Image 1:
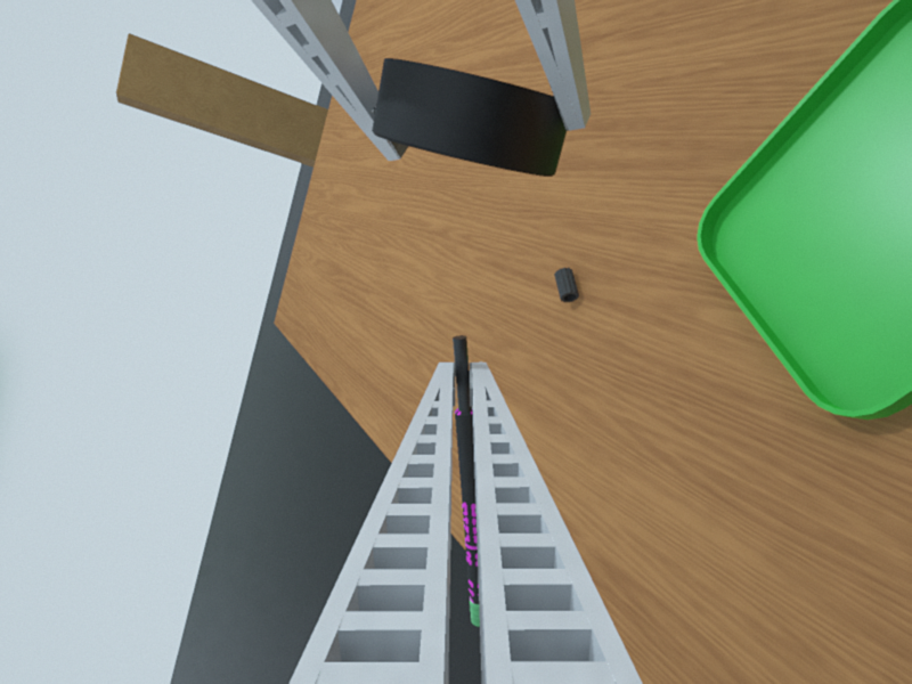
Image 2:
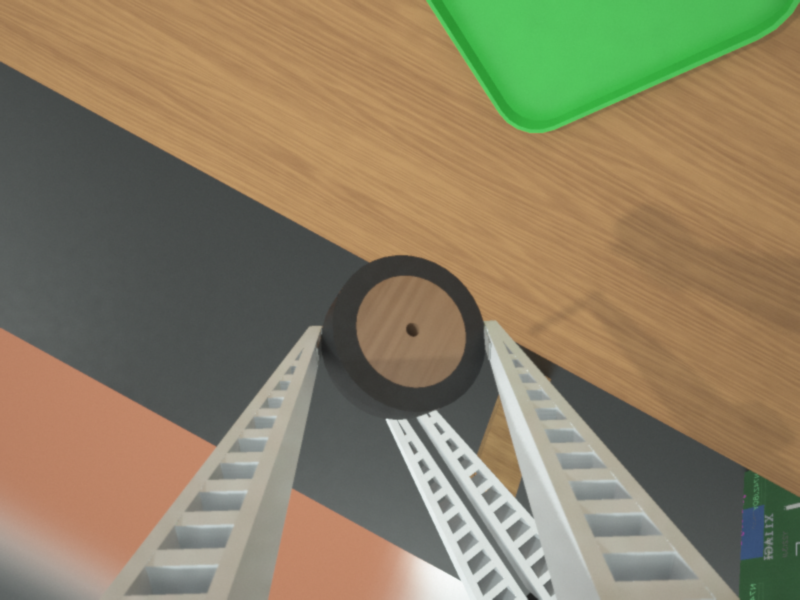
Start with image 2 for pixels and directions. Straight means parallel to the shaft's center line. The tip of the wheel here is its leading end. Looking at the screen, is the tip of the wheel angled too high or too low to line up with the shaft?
Too low
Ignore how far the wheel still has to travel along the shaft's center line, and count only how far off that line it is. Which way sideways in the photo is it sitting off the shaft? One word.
right
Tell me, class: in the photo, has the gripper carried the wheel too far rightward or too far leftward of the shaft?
It has carried it too far rightward.
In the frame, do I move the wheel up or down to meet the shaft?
down
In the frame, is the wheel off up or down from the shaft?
up
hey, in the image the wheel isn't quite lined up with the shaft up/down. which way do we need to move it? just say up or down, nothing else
down
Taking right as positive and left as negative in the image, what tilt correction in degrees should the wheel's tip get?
16.3°
